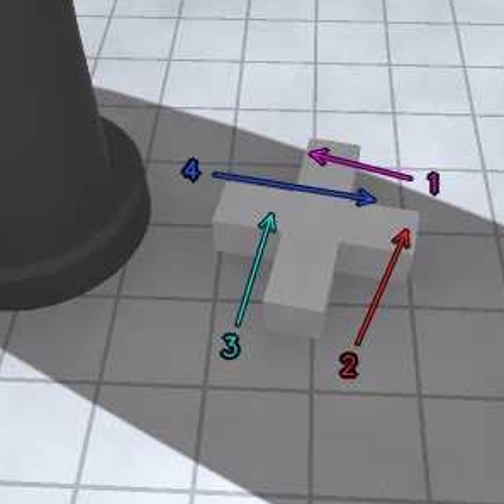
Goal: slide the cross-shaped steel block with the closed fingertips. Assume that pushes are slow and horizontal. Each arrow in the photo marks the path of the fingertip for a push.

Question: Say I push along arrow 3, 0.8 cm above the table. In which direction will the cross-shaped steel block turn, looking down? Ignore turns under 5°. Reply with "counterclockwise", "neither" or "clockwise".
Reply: clockwise
